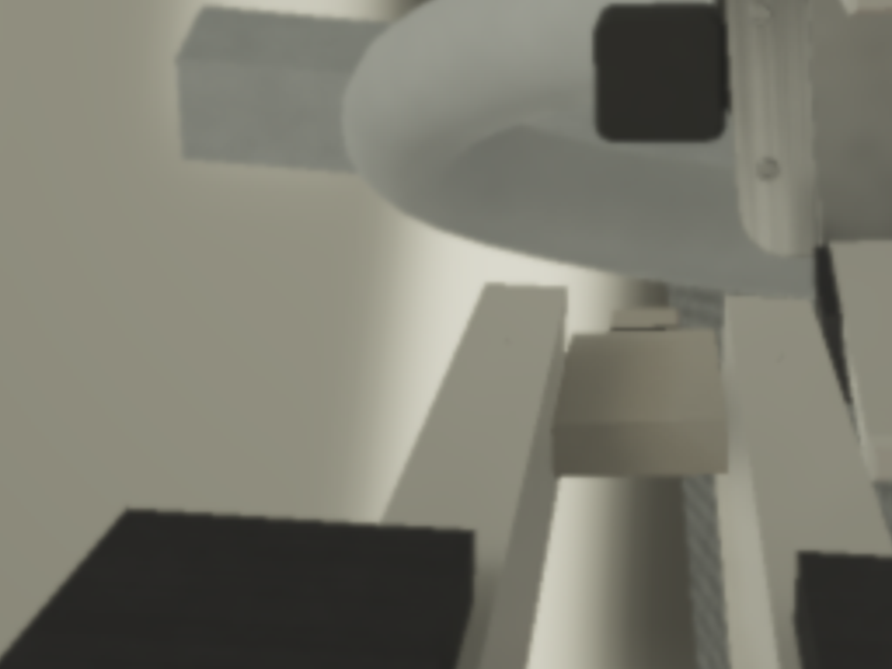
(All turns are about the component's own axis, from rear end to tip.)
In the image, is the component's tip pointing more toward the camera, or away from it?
away

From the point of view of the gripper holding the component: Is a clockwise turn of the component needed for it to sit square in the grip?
yes

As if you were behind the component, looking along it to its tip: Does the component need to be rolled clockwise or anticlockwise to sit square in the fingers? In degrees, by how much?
5° clockwise

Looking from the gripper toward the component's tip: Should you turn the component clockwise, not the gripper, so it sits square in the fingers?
yes
